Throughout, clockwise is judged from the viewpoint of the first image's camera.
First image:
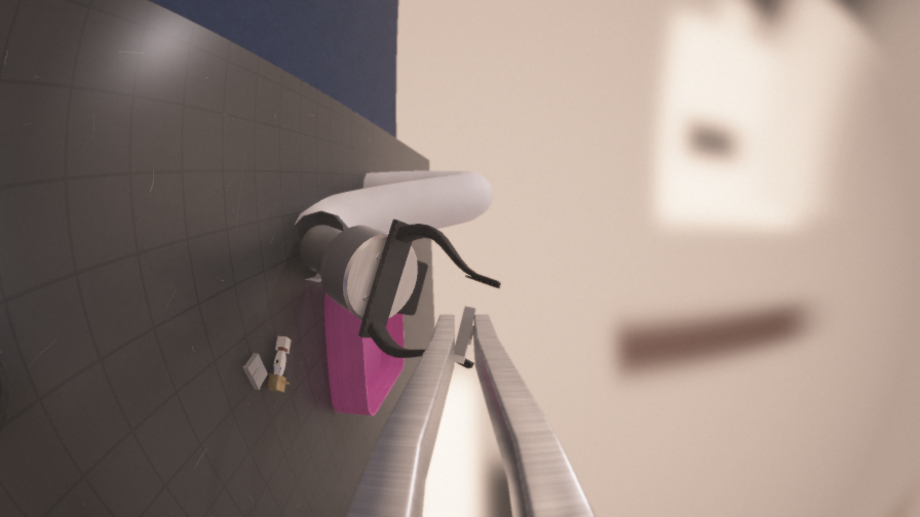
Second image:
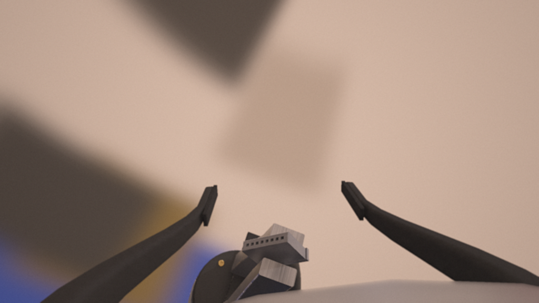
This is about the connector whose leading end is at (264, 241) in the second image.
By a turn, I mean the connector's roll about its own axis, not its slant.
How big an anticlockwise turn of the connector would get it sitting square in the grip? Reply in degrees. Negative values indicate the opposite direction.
13.3

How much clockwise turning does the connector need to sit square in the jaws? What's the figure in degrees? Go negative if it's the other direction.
-13.3
